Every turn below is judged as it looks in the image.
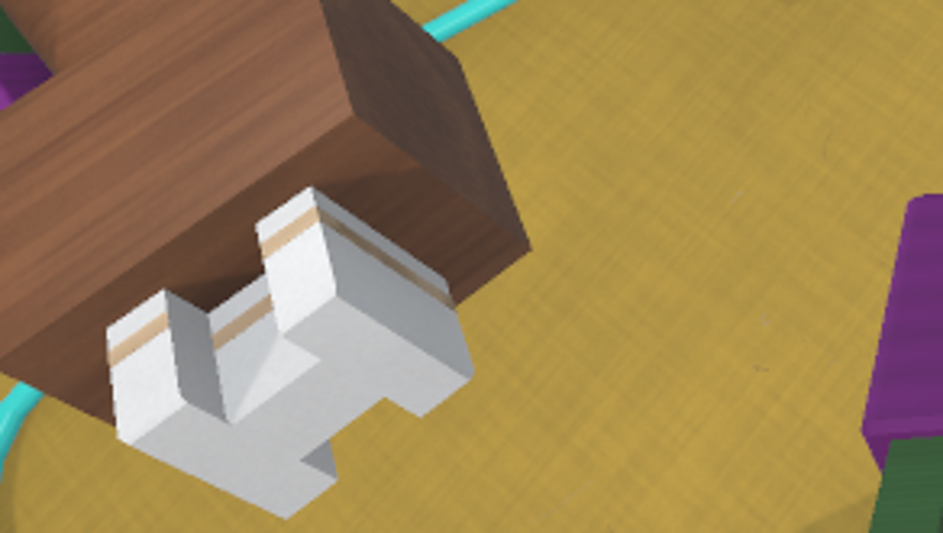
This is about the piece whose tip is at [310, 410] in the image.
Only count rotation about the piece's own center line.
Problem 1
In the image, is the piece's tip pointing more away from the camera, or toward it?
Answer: toward

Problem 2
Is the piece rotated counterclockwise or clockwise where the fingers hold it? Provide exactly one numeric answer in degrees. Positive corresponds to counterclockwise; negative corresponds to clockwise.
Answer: 3.5

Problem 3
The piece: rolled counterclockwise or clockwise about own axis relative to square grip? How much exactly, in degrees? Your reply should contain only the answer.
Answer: counterclockwise, 3.5°
